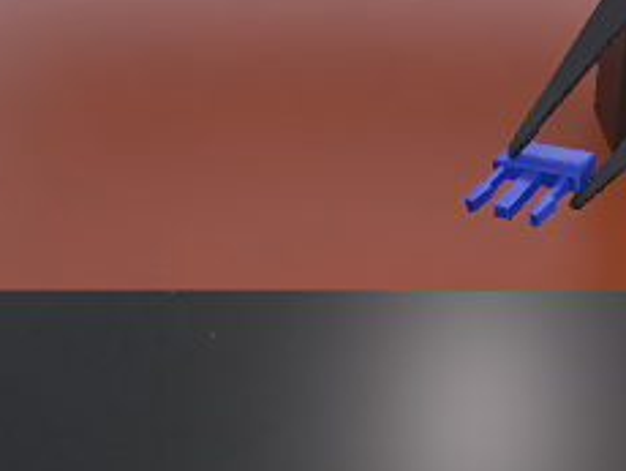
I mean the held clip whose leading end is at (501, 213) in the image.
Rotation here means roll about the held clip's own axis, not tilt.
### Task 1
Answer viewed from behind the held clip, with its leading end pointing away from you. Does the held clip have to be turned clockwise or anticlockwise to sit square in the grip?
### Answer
Anticlockwise
